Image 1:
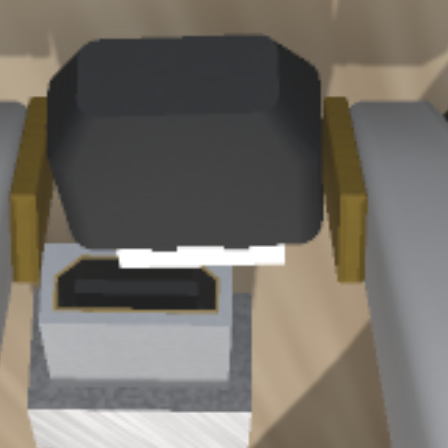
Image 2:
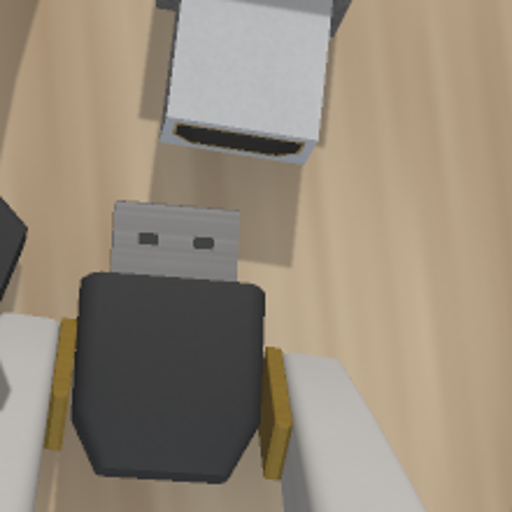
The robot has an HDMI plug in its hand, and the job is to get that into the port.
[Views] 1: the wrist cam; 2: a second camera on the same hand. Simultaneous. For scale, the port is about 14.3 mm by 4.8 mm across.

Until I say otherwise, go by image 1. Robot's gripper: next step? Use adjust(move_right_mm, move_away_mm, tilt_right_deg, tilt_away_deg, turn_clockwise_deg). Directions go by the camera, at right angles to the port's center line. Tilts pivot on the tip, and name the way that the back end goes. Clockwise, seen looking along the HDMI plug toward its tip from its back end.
adjust(-6.0, 0.0, 4, 0, 1)
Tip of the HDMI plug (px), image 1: [203, 242]
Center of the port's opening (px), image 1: [136, 284]
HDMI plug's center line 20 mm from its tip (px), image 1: [187, 139]
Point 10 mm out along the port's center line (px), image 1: [133, 241]
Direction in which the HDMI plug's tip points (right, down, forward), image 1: [0.07, 0.46, 0.89]
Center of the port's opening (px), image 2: [237, 141]
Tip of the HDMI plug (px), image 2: [175, 210]
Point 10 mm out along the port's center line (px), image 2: [227, 224]
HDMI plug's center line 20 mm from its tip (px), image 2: [166, 383]
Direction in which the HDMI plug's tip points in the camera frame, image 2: [0.05, -0.98, 0.21]
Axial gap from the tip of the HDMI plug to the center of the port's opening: 9.3 mm
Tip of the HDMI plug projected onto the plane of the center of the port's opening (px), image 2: [185, 133]
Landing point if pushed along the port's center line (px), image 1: [202, 282]
